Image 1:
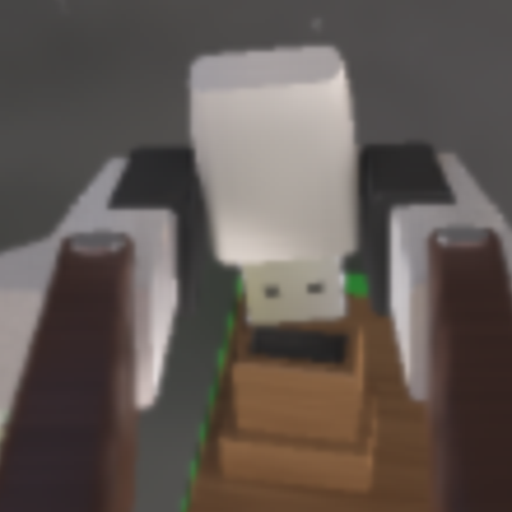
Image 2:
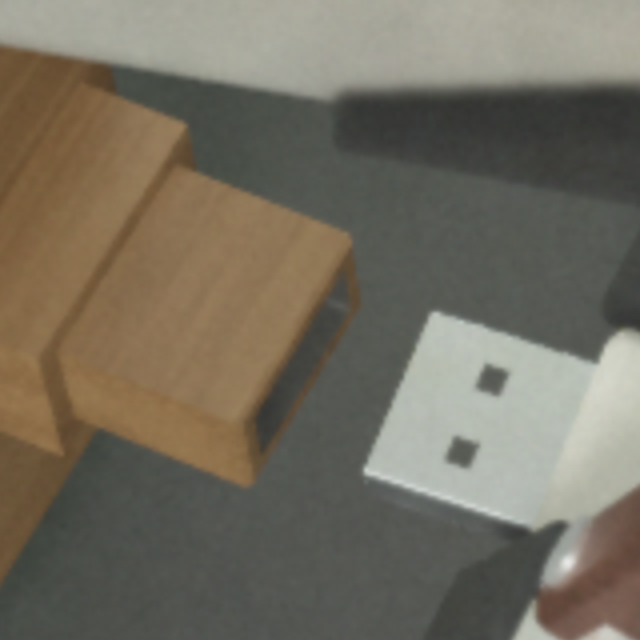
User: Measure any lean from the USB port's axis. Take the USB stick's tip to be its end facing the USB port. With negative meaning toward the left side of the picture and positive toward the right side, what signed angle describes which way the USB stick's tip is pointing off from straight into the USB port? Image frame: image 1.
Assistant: +4°

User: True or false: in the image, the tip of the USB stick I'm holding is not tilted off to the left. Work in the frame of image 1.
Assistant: True

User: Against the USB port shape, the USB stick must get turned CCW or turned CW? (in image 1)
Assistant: CW
